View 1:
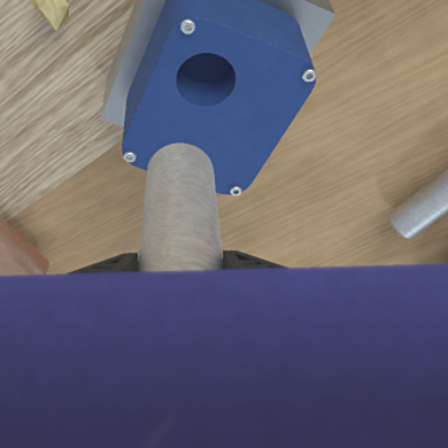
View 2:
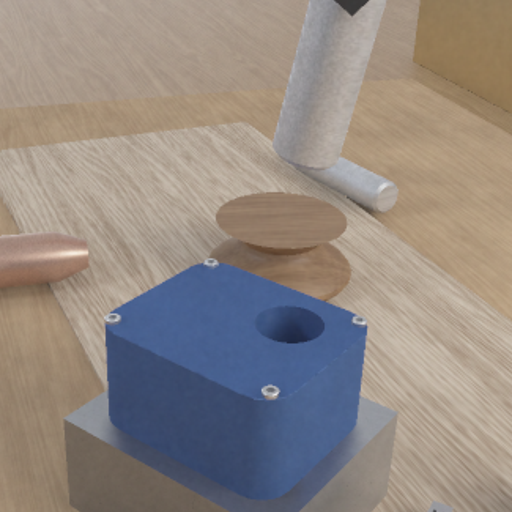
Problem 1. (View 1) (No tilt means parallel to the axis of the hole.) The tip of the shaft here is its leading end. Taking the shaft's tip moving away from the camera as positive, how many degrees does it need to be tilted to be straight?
-11°

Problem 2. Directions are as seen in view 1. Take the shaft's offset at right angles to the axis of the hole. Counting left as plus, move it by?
-11.2 mm

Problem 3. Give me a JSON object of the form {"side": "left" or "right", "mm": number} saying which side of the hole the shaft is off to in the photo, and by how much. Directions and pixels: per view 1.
{"side": "left", "mm": 11.2}
